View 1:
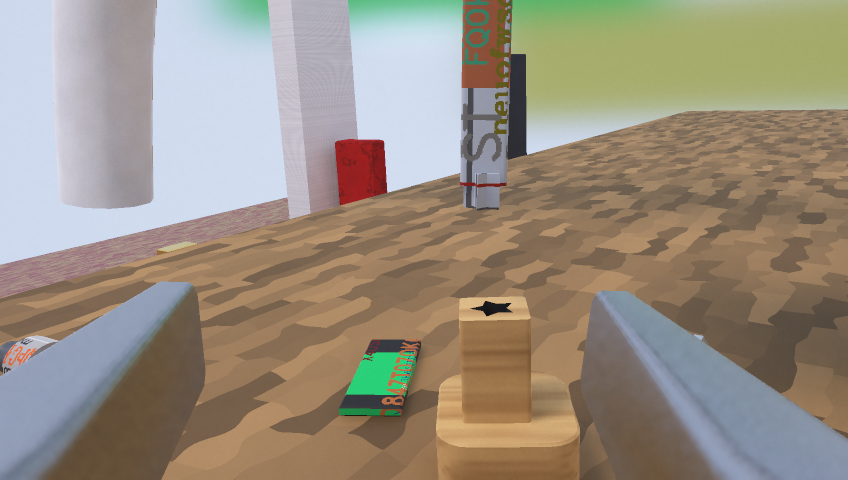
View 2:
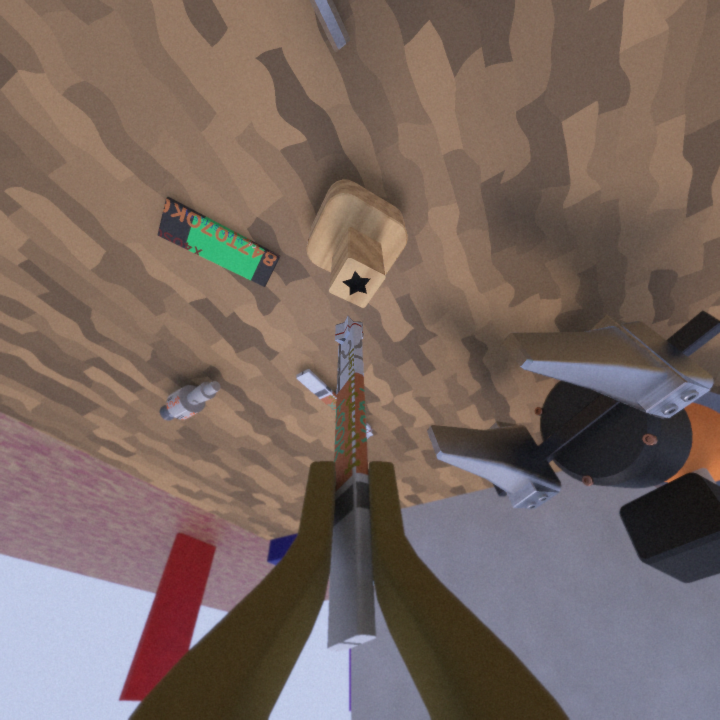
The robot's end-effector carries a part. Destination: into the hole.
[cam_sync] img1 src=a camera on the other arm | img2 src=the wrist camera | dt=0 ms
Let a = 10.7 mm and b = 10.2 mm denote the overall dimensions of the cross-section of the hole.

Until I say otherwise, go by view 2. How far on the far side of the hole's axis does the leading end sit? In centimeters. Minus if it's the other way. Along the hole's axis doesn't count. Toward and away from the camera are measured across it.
+0.08
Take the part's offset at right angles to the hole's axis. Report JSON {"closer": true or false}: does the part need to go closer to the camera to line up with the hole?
{"closer": true}
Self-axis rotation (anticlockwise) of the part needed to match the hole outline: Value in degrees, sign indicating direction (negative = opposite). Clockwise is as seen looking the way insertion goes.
0
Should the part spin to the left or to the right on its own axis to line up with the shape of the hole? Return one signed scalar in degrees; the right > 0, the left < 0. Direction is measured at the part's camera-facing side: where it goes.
0
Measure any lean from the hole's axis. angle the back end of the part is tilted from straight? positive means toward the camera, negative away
+3°
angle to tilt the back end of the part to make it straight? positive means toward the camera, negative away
-3°
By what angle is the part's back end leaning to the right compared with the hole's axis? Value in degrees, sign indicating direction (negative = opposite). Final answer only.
+1
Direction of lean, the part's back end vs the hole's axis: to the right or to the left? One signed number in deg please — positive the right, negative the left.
+1
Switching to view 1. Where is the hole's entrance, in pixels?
(493, 308)
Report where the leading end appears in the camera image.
(482, 207)
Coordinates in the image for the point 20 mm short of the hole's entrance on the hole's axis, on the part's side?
(491, 225)
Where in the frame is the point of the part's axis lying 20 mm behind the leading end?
(484, 118)
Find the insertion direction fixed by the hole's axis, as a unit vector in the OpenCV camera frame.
[0.05, 0.97, 0.24]
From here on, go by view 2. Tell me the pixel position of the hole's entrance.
(356, 284)
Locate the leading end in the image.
(349, 326)
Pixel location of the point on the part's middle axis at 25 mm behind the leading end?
(349, 382)
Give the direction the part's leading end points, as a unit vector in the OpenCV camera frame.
[-0.02, -0.65, 0.76]
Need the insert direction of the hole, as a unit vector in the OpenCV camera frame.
[-0.01, -0.69, 0.72]
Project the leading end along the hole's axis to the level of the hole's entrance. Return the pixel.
(350, 286)
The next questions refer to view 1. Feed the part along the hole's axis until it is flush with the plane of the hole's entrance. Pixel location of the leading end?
(485, 305)
